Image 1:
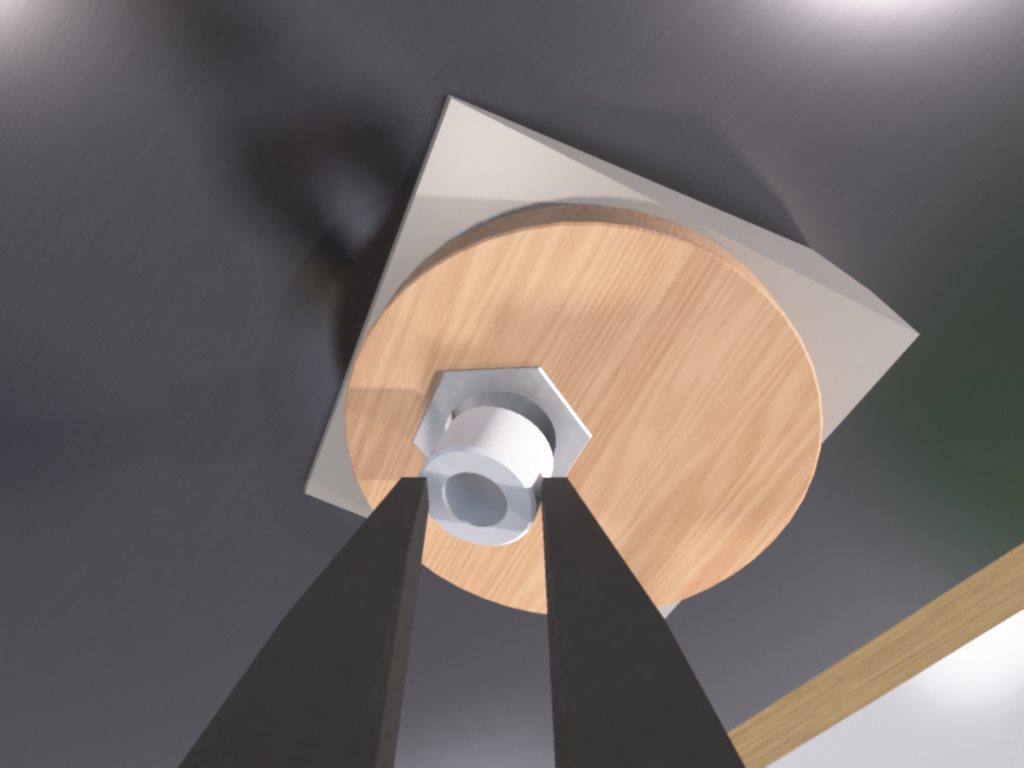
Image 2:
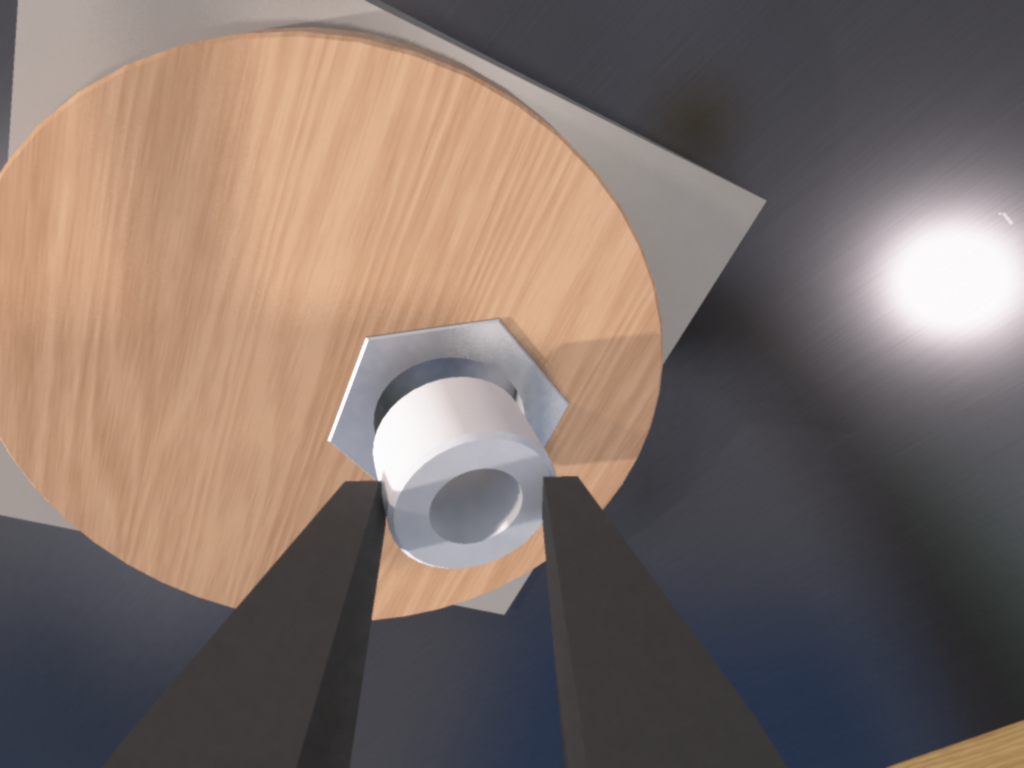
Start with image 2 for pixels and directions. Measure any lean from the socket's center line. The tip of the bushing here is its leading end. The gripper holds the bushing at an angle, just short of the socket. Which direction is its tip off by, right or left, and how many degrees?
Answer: Left, 11 degrees
